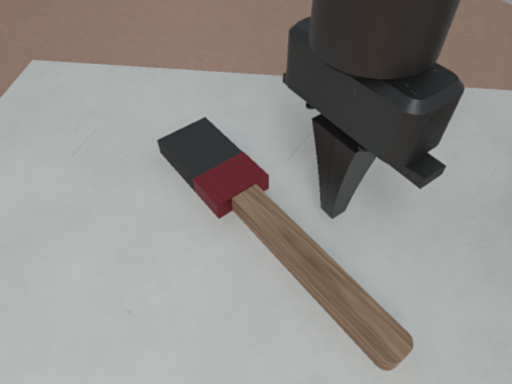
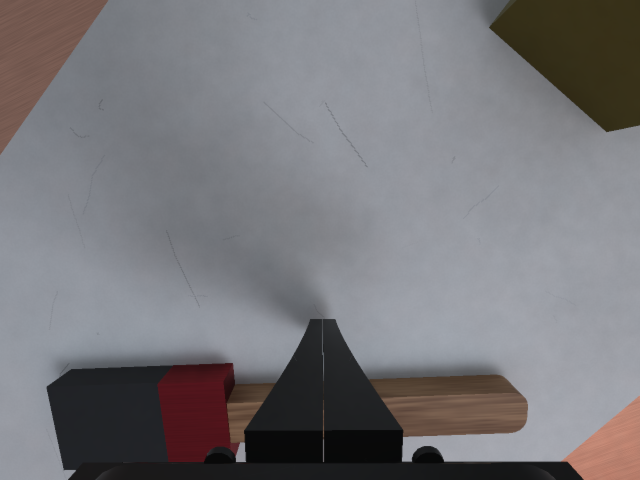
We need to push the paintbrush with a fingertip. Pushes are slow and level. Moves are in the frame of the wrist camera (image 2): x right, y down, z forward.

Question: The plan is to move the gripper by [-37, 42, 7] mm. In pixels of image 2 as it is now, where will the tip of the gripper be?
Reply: [236, 422]

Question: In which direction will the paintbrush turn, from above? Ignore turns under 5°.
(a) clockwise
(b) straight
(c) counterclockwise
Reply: b
